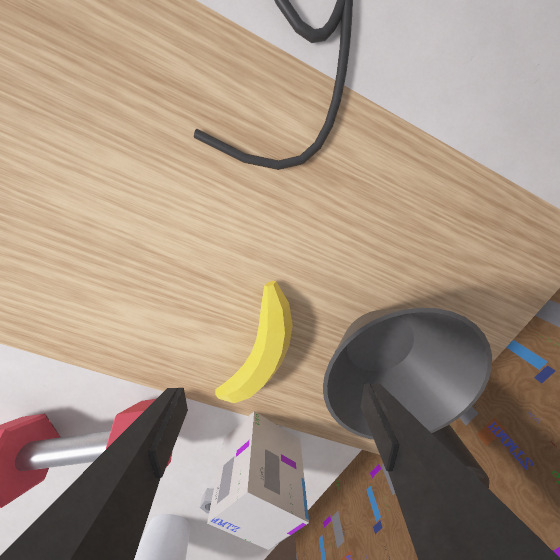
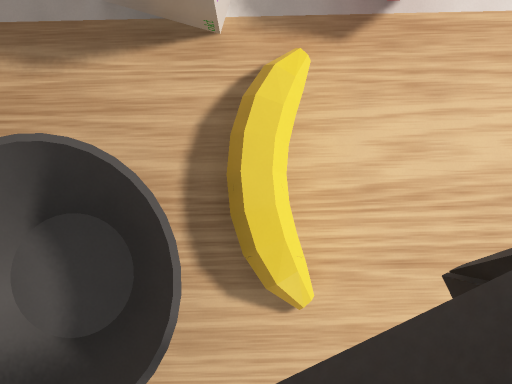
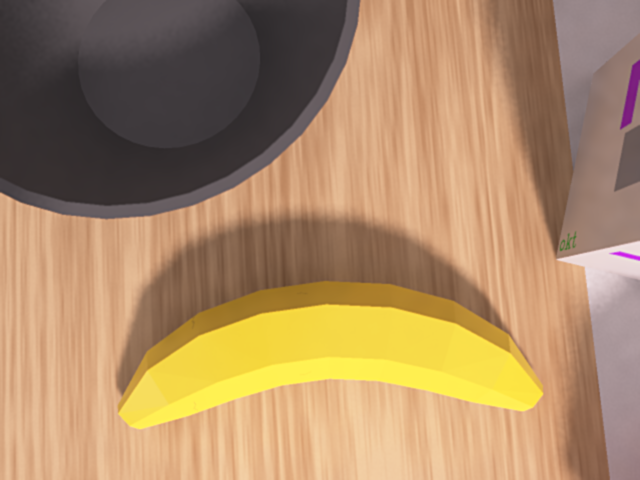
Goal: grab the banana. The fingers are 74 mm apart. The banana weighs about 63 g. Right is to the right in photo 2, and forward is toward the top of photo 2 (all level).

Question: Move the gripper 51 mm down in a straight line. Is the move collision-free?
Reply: Yes.
